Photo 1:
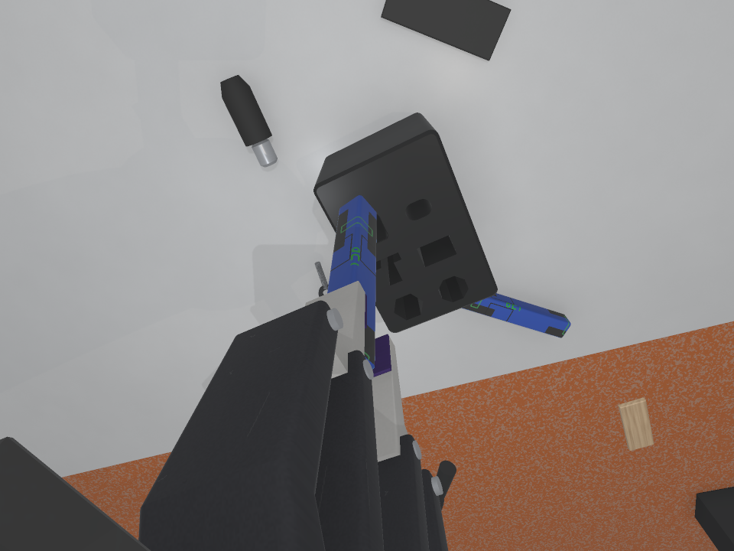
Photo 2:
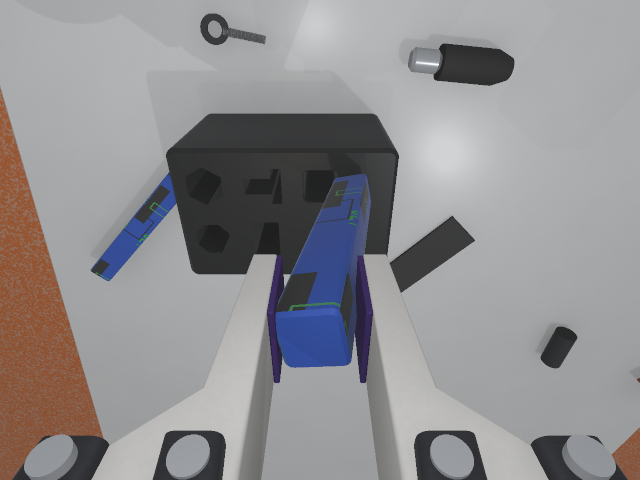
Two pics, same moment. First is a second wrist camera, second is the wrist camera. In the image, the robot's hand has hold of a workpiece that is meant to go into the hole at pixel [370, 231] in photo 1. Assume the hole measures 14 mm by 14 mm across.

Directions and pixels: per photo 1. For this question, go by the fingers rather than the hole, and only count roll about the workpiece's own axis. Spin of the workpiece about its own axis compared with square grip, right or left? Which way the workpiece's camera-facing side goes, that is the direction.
Left
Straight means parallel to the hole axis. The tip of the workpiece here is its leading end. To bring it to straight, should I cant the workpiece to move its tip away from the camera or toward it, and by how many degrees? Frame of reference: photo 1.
Tip away from the camera, 11.2°
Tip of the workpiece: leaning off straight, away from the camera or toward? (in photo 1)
Toward
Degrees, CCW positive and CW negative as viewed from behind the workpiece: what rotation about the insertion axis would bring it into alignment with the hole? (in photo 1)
-12.5°
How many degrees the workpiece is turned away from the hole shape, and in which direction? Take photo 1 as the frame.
12.5° counterclockwise
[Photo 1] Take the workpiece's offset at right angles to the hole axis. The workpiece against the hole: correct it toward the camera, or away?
away
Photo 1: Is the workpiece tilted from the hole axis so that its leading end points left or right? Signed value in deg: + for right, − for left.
1.2
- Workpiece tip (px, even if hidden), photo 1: (358, 211)
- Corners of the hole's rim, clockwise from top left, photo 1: (350, 224), (377, 213), (389, 237), (363, 248)
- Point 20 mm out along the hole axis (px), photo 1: (370, 248)
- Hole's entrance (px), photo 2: (320, 186)
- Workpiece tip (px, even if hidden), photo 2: (352, 191)
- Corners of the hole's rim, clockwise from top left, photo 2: (303, 170), (337, 170), (336, 202), (303, 202)
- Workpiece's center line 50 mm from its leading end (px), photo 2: (337, 245)
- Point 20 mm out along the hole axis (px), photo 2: (320, 208)
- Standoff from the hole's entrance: 4.3 mm
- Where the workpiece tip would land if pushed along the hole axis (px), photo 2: (351, 186)
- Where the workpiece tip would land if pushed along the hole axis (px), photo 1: (358, 208)
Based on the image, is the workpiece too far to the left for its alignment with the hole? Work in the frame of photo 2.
No
